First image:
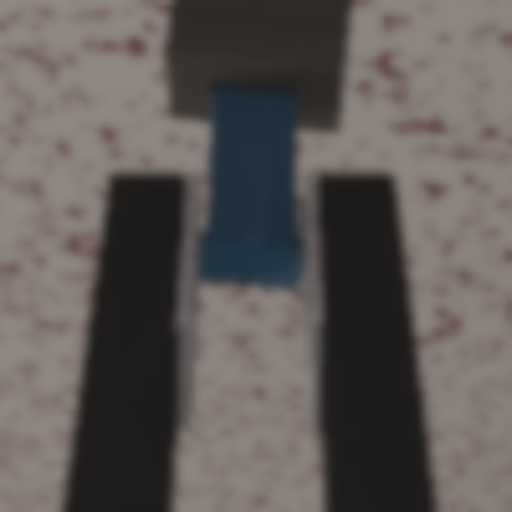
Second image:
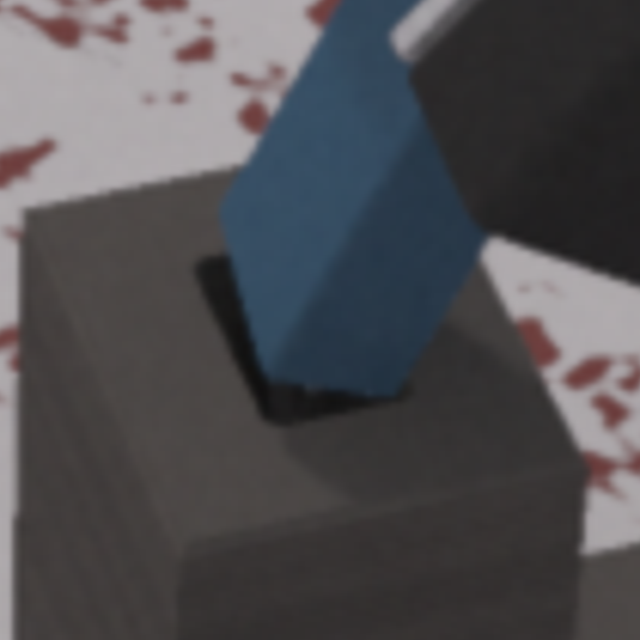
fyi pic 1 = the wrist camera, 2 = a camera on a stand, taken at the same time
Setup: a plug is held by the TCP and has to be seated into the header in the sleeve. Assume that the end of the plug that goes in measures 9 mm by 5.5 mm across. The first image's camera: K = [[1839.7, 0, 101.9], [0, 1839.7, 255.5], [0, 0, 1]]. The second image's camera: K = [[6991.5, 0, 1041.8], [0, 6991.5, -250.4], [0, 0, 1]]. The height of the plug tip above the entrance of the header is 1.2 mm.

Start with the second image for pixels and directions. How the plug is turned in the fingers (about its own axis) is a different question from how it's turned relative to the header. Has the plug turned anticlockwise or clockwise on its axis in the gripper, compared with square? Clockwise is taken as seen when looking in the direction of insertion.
Clockwise
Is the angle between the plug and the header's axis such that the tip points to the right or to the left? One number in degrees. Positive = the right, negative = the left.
-22
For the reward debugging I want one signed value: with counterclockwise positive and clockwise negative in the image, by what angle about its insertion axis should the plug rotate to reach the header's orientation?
6°
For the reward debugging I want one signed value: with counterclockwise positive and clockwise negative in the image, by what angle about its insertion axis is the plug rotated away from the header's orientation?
-6°
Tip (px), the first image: (253, 107)
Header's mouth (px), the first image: (254, 97)
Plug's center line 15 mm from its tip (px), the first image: (251, 207)
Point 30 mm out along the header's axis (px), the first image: (223, 359)
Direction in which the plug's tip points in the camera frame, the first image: [0.07, -0.74, 0.67]
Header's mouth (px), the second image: (301, 328)
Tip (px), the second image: (303, 305)
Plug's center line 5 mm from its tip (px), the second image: (360, 211)
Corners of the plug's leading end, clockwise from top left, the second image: (211, 207), (344, 229), (396, 404), (261, 384)
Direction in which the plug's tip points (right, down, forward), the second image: [-0.46, 0.73, 0.51]
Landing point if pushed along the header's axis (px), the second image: (302, 329)
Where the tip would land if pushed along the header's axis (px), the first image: (254, 97)
